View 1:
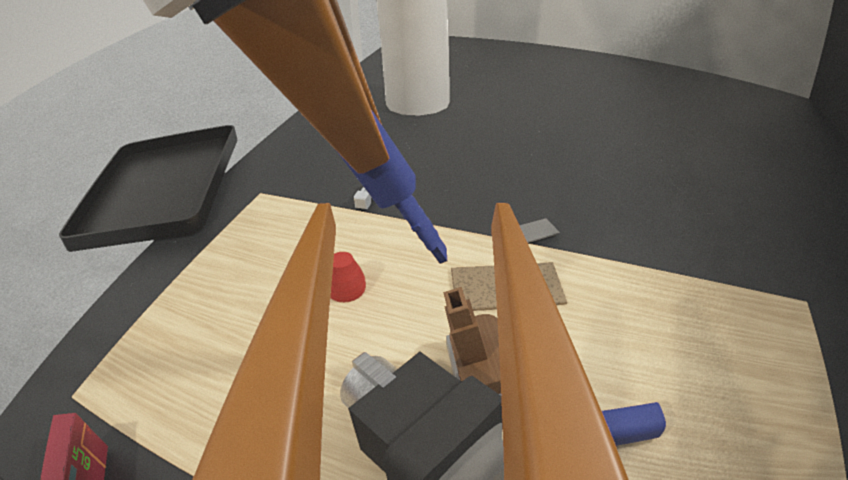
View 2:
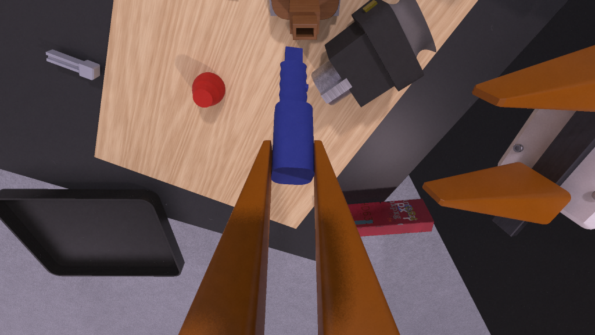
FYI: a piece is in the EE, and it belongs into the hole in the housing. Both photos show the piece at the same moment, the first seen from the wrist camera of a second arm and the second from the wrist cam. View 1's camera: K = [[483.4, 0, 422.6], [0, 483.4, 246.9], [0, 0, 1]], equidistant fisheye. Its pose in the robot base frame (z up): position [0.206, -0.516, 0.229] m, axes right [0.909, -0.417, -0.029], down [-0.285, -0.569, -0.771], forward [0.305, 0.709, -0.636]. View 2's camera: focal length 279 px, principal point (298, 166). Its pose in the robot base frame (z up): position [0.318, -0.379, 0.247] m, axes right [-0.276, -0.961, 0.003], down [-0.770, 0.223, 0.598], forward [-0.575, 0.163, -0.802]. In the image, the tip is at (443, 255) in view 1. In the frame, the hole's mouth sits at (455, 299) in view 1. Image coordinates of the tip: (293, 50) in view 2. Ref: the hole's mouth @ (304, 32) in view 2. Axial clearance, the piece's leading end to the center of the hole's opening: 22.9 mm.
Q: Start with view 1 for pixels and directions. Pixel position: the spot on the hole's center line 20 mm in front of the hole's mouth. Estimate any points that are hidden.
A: (445, 270)
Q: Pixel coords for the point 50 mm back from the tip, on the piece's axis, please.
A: (386, 176)
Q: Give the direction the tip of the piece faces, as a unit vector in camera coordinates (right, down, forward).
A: [0.47, 0.64, 0.61]
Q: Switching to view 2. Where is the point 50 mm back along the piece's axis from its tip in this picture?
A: (292, 125)
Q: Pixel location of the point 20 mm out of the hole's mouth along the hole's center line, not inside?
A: (305, 49)
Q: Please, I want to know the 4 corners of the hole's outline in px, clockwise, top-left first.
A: (296, 27), (313, 27), (313, 36), (296, 36)
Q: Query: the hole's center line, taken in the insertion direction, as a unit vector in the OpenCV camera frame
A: [0.00, -0.77, 0.64]
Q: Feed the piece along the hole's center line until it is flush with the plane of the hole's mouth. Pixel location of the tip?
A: (293, 30)
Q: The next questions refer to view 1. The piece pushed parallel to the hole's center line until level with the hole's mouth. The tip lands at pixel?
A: (454, 289)
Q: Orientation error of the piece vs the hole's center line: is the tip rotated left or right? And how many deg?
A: right, 13°
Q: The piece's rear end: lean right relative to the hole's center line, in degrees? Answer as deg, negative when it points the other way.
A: -13
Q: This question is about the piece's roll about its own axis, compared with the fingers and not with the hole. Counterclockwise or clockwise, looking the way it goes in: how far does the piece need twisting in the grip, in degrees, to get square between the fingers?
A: counterclockwise, 9 degrees
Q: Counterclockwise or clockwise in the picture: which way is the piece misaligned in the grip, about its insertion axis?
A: clockwise
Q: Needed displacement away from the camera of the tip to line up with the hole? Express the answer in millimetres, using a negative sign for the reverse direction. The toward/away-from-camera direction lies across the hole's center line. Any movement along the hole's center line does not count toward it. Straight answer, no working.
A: -7
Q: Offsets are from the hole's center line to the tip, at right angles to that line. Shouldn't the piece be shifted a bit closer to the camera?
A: Yes
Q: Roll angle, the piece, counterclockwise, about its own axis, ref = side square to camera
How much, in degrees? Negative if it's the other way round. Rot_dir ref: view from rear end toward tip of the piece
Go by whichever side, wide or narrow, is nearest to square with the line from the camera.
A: -21
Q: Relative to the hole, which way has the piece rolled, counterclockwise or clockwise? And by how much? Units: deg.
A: clockwise, 9°
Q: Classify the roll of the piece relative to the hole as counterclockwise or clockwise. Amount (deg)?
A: clockwise, 9°
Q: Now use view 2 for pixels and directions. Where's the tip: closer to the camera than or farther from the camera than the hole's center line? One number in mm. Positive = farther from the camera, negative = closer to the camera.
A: -1
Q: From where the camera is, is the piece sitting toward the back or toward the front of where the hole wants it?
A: front
